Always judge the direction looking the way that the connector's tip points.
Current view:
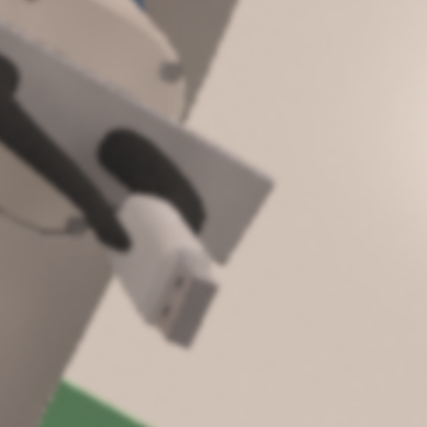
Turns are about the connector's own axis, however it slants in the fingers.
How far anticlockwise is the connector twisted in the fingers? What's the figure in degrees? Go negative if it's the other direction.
-7
